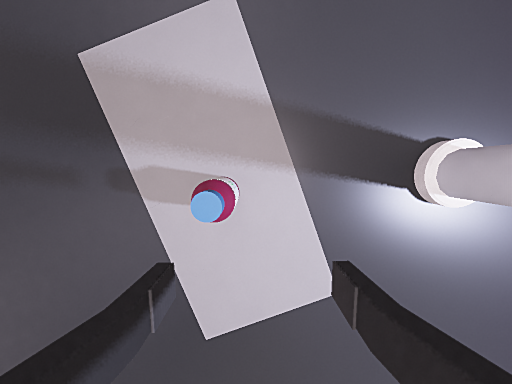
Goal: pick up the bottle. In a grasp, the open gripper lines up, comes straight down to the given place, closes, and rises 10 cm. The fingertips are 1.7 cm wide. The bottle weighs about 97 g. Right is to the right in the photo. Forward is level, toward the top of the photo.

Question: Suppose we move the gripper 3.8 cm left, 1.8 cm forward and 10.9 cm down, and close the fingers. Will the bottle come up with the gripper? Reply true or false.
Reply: true

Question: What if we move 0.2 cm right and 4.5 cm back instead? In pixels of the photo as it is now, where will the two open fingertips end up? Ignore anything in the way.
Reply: (184, 367) and (332, 364)

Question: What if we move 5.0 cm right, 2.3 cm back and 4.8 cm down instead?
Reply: (273, 272) and (373, 271)

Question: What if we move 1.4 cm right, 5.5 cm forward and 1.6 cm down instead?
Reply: (210, 159) and (352, 158)

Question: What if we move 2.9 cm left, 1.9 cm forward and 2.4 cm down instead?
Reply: (138, 224) and (265, 224)

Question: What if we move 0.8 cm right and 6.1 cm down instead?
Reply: (216, 235) and (311, 234)

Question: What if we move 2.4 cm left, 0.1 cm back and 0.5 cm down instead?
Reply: (129, 275) and (278, 273)

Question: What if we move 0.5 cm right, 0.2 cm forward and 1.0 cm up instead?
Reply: (178, 289) and (353, 287)
